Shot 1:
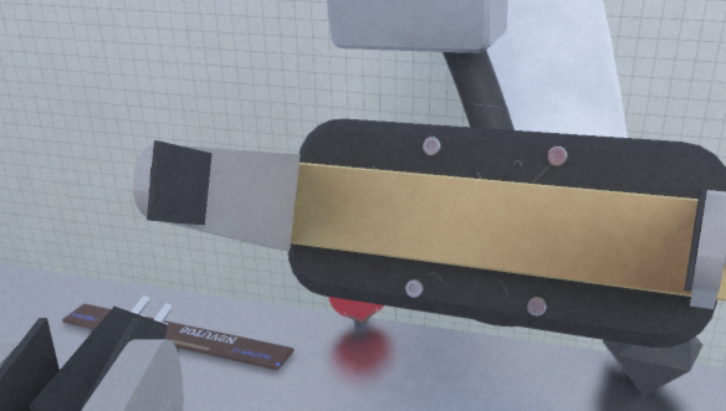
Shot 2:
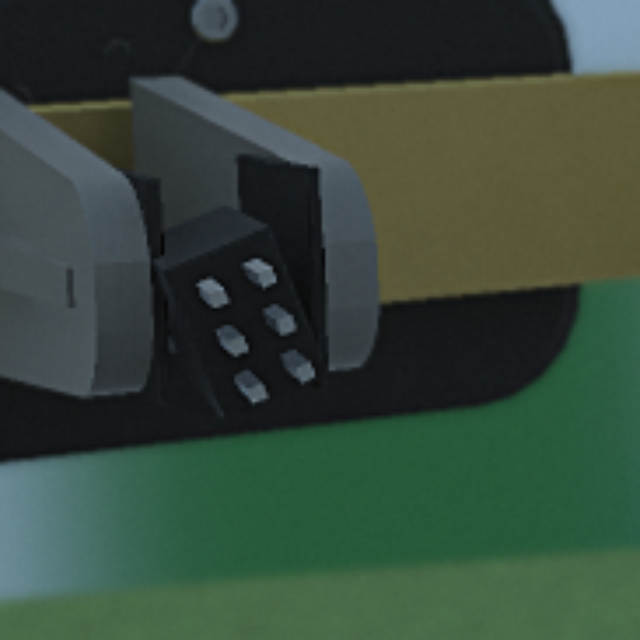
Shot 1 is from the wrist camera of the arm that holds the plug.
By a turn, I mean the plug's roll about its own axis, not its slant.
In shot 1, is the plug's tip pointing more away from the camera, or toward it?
away
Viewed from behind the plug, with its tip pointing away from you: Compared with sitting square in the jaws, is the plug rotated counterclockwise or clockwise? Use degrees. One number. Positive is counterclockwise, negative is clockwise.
-19
